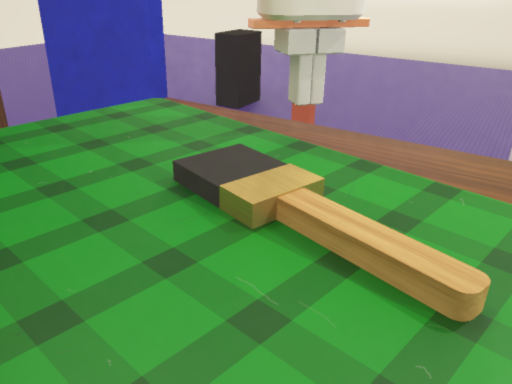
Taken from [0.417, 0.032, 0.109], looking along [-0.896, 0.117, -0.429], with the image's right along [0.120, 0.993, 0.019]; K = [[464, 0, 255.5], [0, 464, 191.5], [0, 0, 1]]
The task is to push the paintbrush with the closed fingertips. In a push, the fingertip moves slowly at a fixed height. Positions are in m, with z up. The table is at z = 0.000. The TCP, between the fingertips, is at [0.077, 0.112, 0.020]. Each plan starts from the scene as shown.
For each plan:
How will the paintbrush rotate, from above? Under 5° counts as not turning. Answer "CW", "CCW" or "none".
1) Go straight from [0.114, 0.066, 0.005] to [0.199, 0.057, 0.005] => CCW
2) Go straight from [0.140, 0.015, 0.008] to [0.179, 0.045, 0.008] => none
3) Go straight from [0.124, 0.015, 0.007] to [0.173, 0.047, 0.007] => none
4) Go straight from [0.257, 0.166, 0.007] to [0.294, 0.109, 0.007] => CW
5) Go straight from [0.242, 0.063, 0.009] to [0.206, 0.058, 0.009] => CW
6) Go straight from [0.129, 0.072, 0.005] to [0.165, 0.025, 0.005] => CCW
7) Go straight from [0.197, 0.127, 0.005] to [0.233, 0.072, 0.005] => CW
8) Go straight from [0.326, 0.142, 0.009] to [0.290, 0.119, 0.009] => none
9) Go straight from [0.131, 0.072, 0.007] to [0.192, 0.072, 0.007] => CCW
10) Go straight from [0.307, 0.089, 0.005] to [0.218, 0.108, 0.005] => CCW
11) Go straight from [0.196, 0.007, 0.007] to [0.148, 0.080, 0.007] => CW
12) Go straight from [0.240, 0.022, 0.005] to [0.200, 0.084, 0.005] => CW
